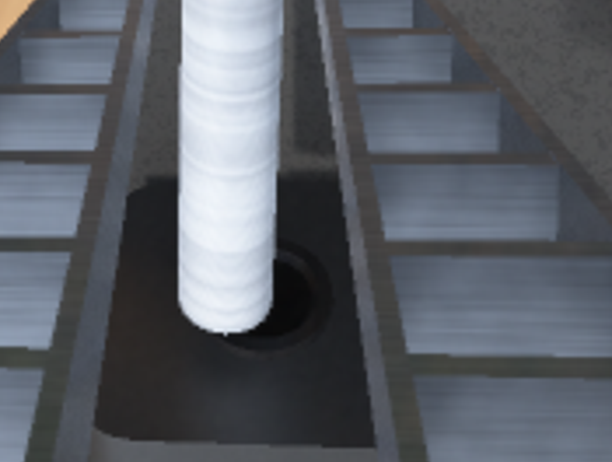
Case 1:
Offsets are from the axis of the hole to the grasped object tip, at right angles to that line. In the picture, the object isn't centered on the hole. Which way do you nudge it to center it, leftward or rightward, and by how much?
Rightward, 6.2 mm
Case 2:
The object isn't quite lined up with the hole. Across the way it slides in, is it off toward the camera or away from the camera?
toward
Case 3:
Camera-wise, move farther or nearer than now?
Farther
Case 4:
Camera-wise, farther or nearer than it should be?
Nearer
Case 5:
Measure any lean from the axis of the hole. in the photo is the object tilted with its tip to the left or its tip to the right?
left
